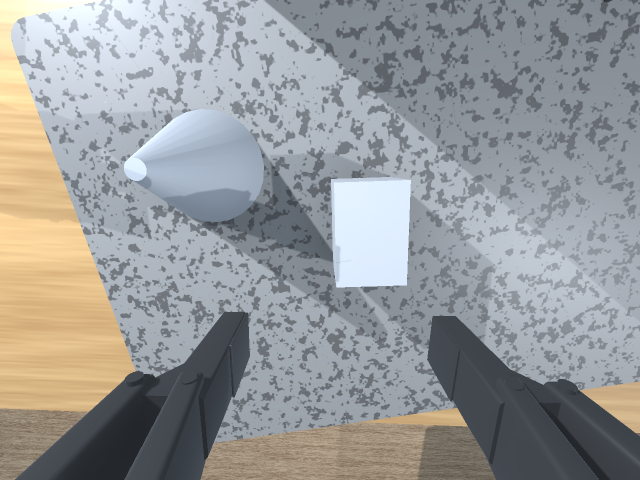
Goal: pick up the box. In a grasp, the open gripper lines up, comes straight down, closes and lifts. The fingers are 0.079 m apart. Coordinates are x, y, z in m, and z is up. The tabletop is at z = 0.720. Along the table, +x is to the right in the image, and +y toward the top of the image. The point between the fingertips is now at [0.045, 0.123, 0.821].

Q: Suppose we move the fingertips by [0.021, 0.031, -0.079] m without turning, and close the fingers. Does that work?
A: Yes

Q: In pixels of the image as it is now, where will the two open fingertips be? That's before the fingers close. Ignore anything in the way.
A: [305, 228] and [423, 230]

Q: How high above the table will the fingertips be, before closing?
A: 0.022 m

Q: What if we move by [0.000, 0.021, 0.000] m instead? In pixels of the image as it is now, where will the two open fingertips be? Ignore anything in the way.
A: [246, 290] and [433, 294]

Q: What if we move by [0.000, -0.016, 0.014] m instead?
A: [243, 389] and [438, 392]

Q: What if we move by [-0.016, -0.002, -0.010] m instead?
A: [221, 326] and [389, 329]

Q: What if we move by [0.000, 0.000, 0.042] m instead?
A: [216, 412] and [480, 417]
